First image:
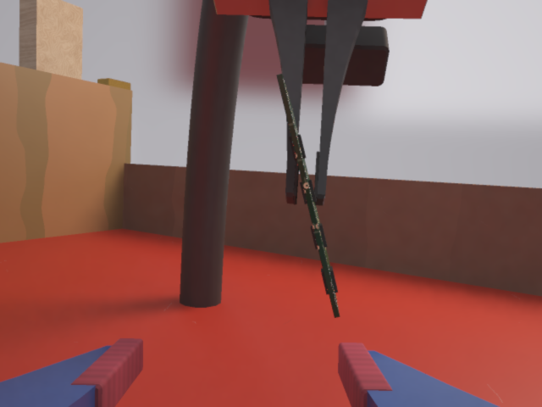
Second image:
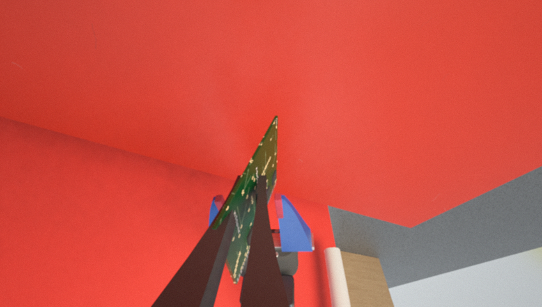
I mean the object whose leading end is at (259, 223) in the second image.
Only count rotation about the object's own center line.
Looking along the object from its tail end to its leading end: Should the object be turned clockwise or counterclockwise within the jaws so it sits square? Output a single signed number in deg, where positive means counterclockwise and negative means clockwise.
+17
